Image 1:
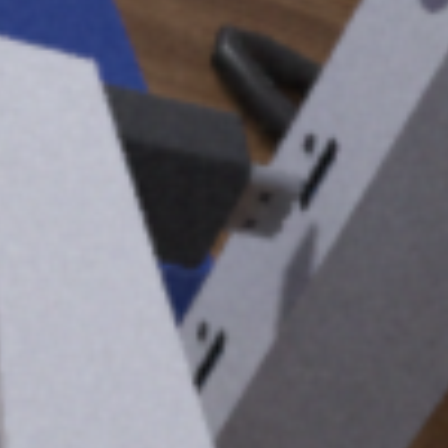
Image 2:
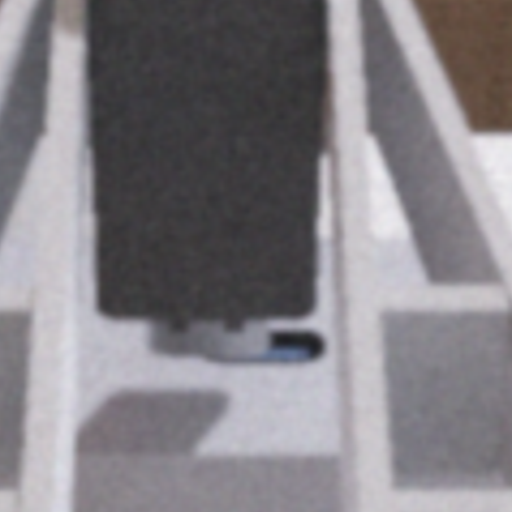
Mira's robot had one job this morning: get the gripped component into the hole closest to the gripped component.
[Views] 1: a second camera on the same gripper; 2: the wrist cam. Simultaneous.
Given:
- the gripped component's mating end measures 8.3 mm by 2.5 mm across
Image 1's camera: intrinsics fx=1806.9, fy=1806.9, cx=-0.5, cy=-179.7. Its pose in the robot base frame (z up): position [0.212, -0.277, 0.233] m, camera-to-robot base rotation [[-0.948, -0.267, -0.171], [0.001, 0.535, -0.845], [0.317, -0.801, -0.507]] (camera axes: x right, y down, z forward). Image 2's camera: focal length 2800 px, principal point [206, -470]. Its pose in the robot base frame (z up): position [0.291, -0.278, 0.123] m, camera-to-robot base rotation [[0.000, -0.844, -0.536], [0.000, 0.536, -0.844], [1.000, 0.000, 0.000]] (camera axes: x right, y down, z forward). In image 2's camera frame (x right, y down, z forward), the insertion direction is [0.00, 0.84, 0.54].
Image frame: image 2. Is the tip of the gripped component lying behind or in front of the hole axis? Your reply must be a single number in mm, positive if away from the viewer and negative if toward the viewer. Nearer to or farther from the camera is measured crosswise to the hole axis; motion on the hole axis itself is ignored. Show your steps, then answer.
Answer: Image 2: tip at [206, 344], hole at [261, 345]
Image 1: tip at [287, 208], hole at [317, 174]
Let g be the gap along the axis, d the offset away from image 2's camera, and s the offset to the right in image 2
s ≈ -3.7 mm
In image 2 it looks 0.0 mm out along the axis: 0.66 g + 0.75 d + 0.01 s = 0.0
In image 1 it looks 2.1 mm out along the axis: 0.93 g + 0.29 d - 0.24 s = 2.1
Solving: g = 1.8 mm, d = -1.5 mm
=> -1.5

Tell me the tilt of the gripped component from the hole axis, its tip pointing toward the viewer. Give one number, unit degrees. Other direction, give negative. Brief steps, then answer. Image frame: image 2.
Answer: If it were straight, the gripped component would be seen about 41° from end-on
It's seen about 39° from end-on
Its back end leans 41 - 39 = 2° toward the viewer, so its tip points away from the viewer
=> -2
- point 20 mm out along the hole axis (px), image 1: [123, 125]
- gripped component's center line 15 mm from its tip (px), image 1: [142, 175]
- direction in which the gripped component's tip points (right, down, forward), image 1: [0.95, 0.25, 0.20]
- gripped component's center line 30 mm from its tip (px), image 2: [206, 19]
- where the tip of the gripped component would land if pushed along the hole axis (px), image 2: [206, 363]
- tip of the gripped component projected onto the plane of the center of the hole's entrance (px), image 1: [304, 212]

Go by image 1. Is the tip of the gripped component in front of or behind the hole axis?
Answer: behind

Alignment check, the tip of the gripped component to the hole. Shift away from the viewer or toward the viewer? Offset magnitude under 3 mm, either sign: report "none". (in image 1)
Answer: none
